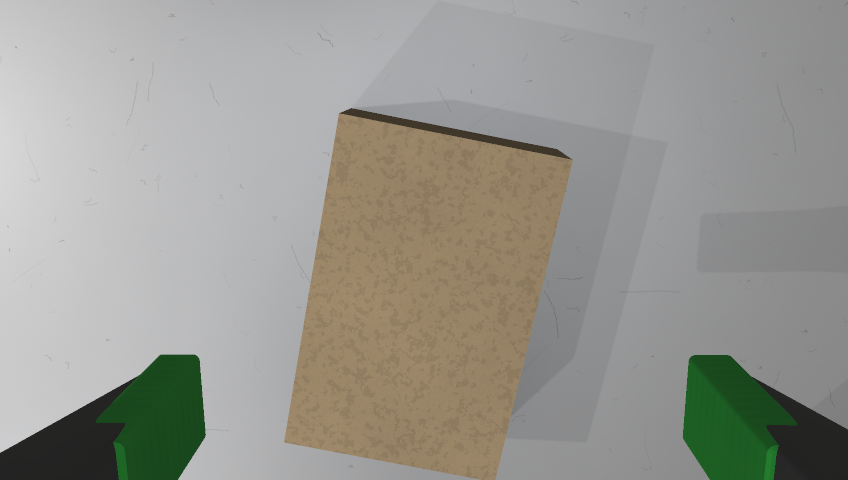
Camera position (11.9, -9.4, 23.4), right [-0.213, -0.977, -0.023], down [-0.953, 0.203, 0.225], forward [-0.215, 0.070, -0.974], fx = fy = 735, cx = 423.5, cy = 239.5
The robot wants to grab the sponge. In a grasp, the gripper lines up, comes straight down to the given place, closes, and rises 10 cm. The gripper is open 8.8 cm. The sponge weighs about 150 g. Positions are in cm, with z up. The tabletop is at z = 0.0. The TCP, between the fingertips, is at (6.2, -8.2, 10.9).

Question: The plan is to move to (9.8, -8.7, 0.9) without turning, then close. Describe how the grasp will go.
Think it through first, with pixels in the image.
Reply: Open fingertips: (290, 143) and (579, 141)
Their height above the table: 0.9 cm
Way in: clear.
The fingers overlap it by 2.0 cm from their tips.
Width at the pads: 6.7 cm
Once gripped, the pads press on it about 5° from head-on.
Weight: about 150 g
Center of mass: (422, 293), 4.7 cm horizontally from the middle of where it's gripped
The pads can hold that.
Answer: It's held firmly, and lifts cleanly.

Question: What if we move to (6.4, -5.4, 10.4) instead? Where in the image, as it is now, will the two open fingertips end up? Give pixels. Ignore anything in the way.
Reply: (75, 399) and (530, 400)

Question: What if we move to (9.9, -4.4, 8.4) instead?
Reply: (21, 219) and (439, 218)

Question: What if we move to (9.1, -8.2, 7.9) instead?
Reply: (210, 213) and (619, 211)

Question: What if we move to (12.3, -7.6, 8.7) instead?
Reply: (125, 70) and (575, 66)

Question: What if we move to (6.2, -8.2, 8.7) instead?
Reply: (236, 350) and (650, 351)

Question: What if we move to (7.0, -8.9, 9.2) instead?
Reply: (254, 318) and (688, 318)
